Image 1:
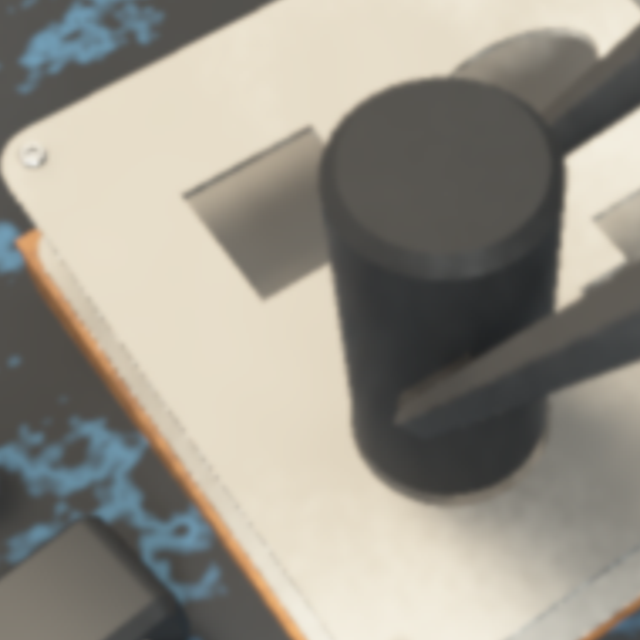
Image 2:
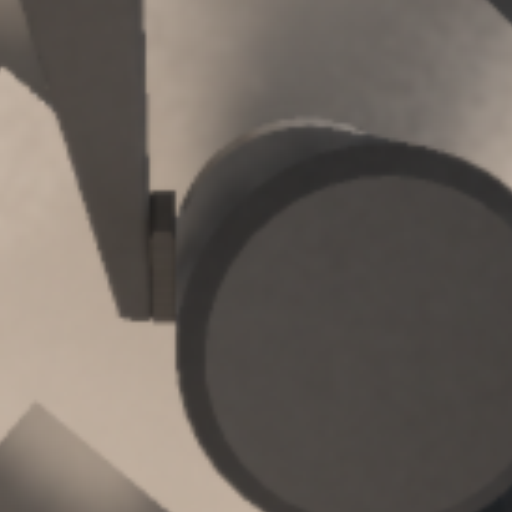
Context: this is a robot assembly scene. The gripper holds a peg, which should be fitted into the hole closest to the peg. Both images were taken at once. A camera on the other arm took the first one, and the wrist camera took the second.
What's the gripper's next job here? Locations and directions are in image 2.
It's lined up and straight, so push it straight in.
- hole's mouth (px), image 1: (451, 415)
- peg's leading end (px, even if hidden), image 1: (450, 414)
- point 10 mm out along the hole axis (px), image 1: (450, 382)
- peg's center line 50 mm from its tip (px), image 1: (444, 215)
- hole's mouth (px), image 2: (303, 255)
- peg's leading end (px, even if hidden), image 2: (303, 257)
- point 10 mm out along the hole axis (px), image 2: (312, 265)
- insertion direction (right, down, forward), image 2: [0.00, -0.29, 0.96]
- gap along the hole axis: 0.2 mm
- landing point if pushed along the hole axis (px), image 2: (303, 257)
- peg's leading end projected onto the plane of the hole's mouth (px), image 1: (450, 414)
